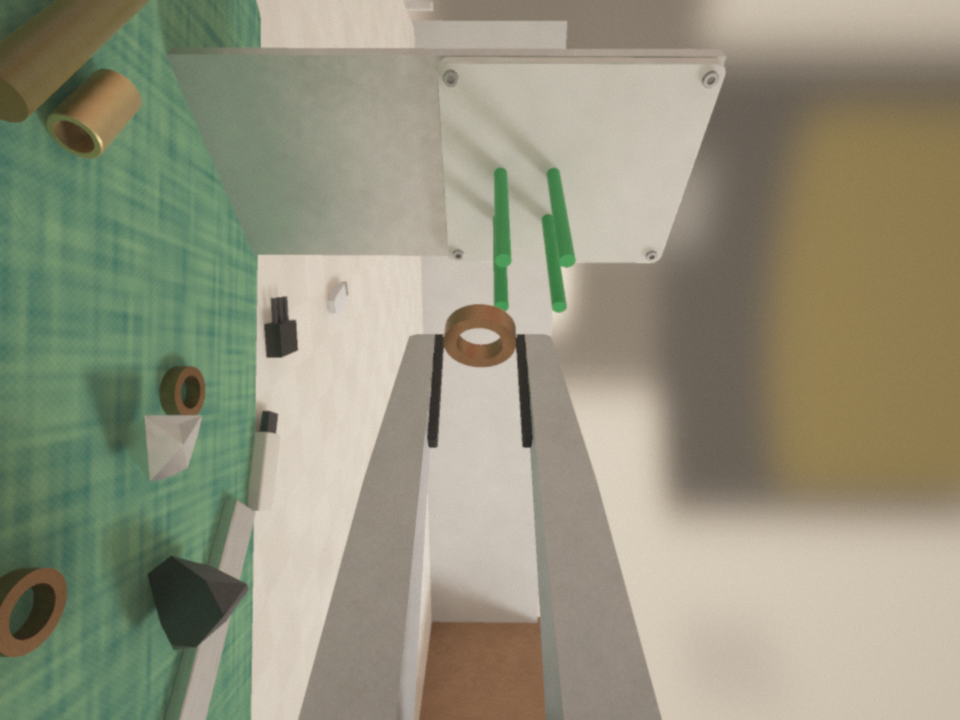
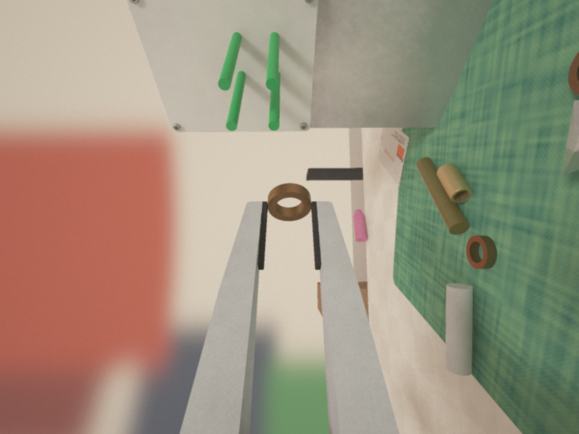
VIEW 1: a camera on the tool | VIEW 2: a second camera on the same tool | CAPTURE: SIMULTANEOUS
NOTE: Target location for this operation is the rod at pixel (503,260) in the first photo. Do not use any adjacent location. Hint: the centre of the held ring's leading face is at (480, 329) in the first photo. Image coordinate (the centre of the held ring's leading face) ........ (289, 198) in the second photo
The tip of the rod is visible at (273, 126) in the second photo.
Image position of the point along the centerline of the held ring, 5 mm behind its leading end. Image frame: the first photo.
(479, 341)
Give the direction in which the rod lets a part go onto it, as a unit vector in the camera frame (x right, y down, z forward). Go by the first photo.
[0.01, -0.77, 0.64]
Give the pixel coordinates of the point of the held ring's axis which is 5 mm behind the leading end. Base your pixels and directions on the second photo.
(289, 205)
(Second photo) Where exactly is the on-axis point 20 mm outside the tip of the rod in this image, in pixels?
(273, 148)
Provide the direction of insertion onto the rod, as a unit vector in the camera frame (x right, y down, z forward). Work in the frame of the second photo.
[-0.01, -0.77, 0.64]
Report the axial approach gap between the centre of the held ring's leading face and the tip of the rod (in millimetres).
45 mm
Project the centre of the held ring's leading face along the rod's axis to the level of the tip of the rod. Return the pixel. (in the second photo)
(288, 142)
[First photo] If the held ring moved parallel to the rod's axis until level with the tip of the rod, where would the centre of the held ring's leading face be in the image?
(481, 236)
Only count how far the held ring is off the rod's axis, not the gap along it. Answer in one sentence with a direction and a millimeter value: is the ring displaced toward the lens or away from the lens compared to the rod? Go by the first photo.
It is displaced 11 mm toward the lens.
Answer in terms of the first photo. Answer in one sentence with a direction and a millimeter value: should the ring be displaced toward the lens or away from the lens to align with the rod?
It should be displaced 11 mm away from the lens.
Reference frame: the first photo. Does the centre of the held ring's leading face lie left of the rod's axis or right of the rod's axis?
left
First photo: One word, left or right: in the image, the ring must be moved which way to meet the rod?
right
